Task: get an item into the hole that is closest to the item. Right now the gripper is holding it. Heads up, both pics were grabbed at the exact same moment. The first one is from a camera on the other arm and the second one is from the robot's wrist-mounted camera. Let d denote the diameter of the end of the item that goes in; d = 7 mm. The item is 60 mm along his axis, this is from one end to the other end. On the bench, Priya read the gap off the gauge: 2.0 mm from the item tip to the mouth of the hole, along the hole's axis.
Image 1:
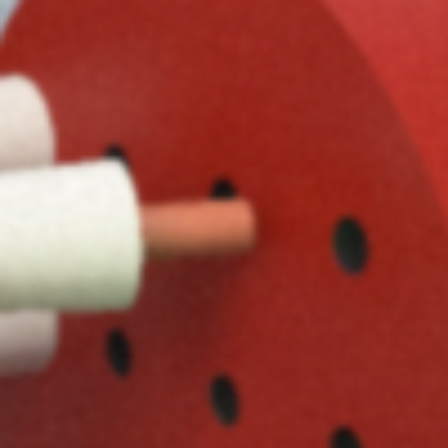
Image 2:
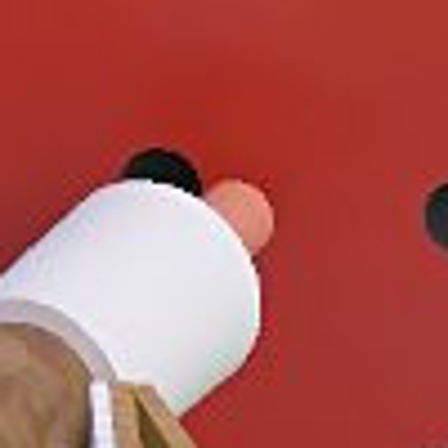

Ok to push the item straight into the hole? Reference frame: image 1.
No. Swing the item's back end 5° down in the image and 15° towards the camera, pivoting on its leading end. Shift the item 0.003 m up in the image and 0.007 m away from the camera. Then slide it straight in.
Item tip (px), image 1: [245, 226]
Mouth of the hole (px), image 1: [224, 204]
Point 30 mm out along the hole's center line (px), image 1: [30, 234]
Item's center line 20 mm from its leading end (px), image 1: [98, 236]
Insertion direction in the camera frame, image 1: [0.82, -0.15, 0.55]
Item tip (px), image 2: [239, 215]
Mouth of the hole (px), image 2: [160, 186]
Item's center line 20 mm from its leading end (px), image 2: [142, 299]
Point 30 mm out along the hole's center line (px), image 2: [94, 331]
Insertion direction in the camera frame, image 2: [0.25, -0.37, 0.89]
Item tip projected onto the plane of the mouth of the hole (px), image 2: [242, 207]
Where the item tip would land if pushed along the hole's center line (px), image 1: [257, 224]
